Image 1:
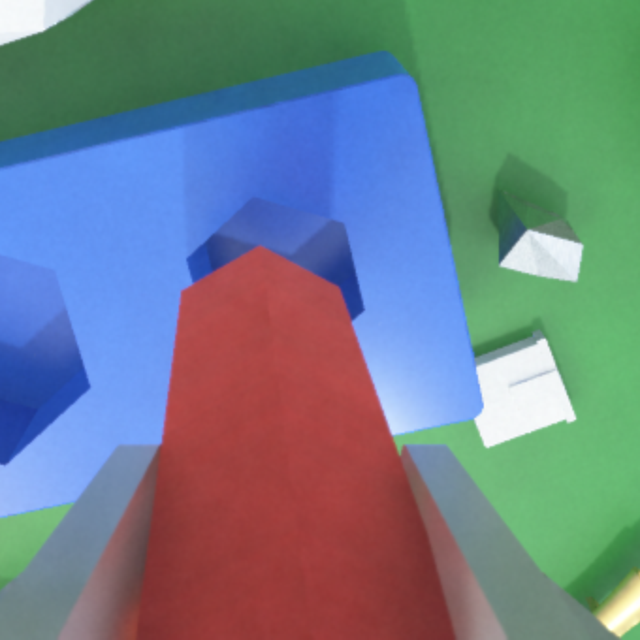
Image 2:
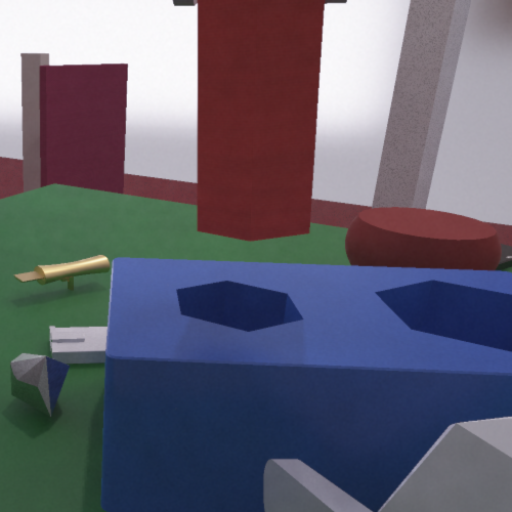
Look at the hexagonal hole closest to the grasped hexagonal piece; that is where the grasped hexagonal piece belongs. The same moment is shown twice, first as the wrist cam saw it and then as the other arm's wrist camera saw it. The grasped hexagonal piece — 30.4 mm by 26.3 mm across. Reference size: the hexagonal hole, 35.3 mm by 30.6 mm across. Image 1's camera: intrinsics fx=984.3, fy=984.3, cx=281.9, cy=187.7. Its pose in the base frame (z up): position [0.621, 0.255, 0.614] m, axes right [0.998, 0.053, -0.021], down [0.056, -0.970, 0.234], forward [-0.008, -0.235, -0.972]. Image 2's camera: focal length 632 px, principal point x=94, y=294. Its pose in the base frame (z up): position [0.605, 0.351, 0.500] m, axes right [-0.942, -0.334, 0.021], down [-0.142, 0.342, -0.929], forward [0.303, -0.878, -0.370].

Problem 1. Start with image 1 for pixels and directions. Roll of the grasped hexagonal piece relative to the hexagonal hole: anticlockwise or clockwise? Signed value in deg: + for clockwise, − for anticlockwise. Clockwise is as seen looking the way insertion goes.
+13
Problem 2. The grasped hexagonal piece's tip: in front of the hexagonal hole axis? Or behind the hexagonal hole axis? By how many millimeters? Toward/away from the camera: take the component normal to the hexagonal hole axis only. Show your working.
Image 1: tip at x=260, y=332, hexagonal hole at x=275, y=284
Image 2: tip at x=253, y=224, hexagonal hole at x=236, y=303
Let g be the gap along the axis, d the offset away from image 1's camera, and s the offset to the right in image 1
s ≈ -1.8 mm
In image 1 it looks 8.1 mm out along the axis: 0.33 g + 0.94 d + 0.01 s = 8.1
In image 2 it looks 20.4 mm out along the axis: 0.93 g + 0.37 d + 0.05 s = 20.4
Solving: g = 21.6 mm, d = 1.0 mm
Answer: Behind, 1.0 mm
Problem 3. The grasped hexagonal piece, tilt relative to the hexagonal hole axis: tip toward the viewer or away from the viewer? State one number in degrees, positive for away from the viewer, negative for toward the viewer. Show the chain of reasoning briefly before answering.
If it were straight, the grasped hexagonal piece would be seen about 22° from end-on
It's seen about 21° from end-on
Its rear end leans 22 - 21 = 1° toward the viewer, so its tip points away from the viewer
Answer: +1
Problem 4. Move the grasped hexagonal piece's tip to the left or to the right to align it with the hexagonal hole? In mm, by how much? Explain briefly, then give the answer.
Tip at x=260, y=332, hexagonal hole at x=275, y=284
Gap along the axis ≈ 21.6 mm
Pushed straight in, it lands at x=265, y=289
Its miss has a component of 9.8 px to the left
Scale that way ≈ 5.29 px/mm
Offset = 9.8 / 5.29 = 1.9 mm
Answer: Right, 1.9 mm
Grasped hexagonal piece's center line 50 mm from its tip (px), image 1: x=276, y=485
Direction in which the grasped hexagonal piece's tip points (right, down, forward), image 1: [-0.06, -0.22, 0.97]
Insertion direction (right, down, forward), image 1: [0.02, -0.23, 0.97]
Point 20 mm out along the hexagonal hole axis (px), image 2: x=244, y=230
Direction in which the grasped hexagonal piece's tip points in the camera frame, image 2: [0.06, 0.93, 0.36]
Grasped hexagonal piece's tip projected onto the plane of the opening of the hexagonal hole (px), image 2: x=244, y=303
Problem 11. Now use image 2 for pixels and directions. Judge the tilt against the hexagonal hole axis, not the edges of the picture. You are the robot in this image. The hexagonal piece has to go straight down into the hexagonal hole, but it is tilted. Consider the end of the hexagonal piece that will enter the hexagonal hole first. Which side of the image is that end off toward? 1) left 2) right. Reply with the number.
2
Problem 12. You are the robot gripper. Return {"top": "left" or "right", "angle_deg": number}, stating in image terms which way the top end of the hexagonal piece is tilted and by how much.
{"top": "left", "angle_deg": 5}
